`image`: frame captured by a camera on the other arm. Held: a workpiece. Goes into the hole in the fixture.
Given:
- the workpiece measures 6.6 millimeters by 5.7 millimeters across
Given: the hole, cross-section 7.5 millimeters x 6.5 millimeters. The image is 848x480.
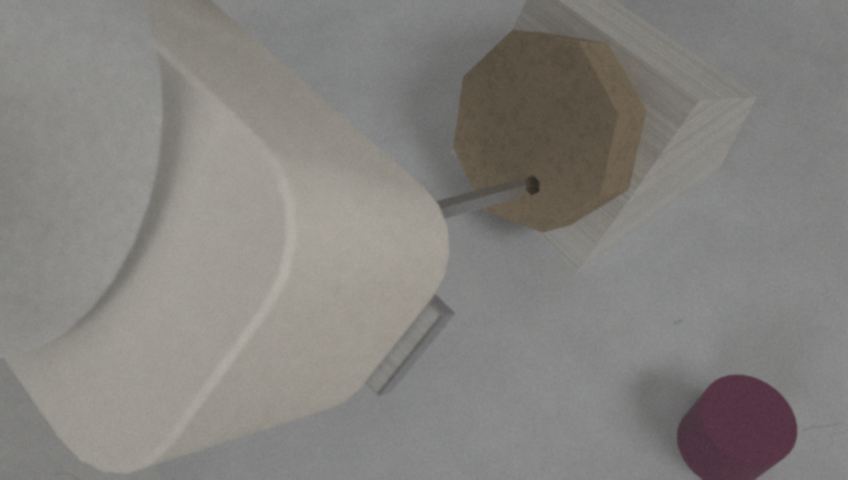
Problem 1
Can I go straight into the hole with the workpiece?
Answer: Not yet. Tilt the workpiece's rear end 3° toward the top of the picture and 3° toward the viewer, pivoting on its tip. Then slide it straight in.
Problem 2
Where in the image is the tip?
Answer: (520, 187)
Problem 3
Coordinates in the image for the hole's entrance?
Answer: (532, 185)
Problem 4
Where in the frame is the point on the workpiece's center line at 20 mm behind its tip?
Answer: (481, 198)
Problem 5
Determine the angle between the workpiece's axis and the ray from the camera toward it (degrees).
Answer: 40°
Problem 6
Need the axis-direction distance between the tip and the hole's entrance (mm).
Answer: 7.2 mm
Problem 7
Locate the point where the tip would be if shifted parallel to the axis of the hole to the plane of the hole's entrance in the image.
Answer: (532, 185)
